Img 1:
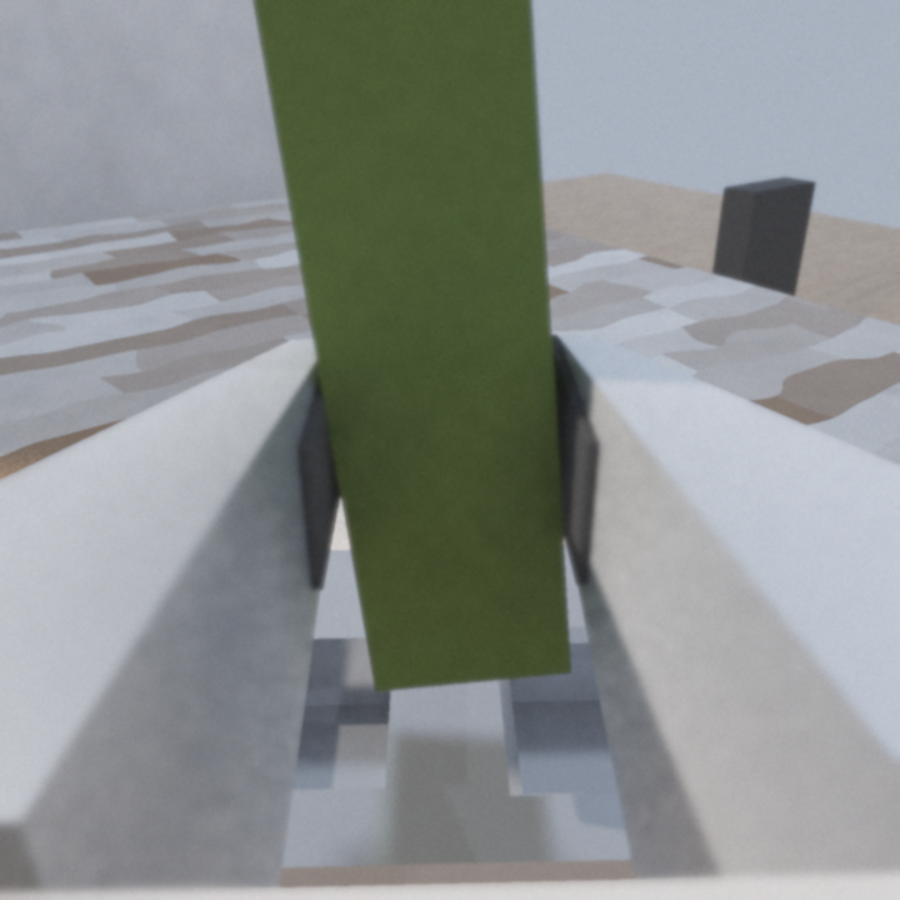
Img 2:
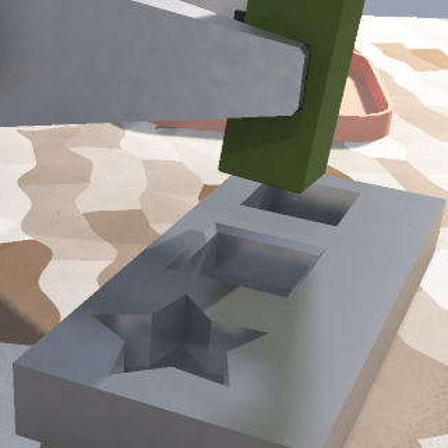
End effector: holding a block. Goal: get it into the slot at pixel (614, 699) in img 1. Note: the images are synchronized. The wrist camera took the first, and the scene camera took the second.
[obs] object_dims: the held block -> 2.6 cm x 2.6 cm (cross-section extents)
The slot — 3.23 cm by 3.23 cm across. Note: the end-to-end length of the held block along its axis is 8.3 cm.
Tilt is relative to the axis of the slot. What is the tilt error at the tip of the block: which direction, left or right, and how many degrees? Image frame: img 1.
Right, 6.0°
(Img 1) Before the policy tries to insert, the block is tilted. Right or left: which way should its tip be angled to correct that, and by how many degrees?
Left, 6.0 degrees
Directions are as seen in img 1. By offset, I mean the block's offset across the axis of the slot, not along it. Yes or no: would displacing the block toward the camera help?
No
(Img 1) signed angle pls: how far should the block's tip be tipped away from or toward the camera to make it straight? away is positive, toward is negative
+2.5°
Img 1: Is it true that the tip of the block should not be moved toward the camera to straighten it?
Yes
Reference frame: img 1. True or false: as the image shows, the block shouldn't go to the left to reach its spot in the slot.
True
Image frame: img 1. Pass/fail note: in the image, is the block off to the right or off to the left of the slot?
Off to the left
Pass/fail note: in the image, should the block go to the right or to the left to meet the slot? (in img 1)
To the right
